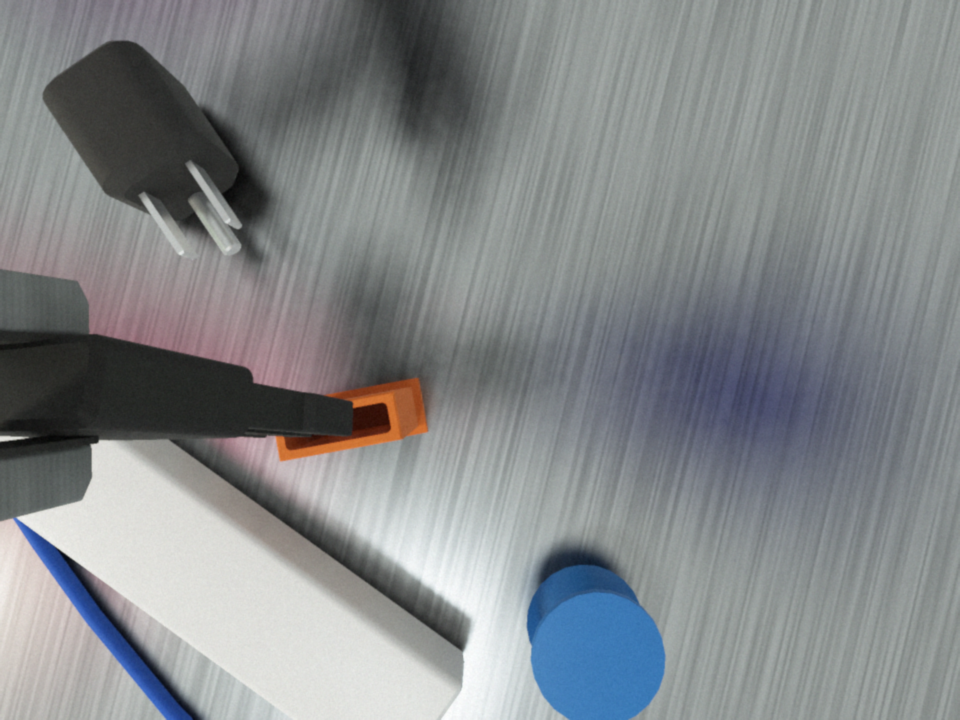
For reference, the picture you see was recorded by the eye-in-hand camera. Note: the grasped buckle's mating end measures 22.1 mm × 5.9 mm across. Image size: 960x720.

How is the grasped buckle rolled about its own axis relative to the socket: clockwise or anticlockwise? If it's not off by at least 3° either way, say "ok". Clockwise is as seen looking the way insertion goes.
clockwise

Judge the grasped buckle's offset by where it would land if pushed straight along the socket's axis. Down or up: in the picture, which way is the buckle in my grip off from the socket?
up

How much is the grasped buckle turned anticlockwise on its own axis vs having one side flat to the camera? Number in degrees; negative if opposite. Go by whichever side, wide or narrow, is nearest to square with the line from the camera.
7

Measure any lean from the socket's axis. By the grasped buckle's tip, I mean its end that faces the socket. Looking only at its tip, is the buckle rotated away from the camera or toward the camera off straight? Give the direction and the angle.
Toward the camera, 16°

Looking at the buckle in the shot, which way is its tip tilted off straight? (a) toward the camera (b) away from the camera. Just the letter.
a
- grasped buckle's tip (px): (303, 420)
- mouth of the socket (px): (336, 426)
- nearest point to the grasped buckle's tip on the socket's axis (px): (305, 438)
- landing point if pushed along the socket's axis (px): (334, 411)
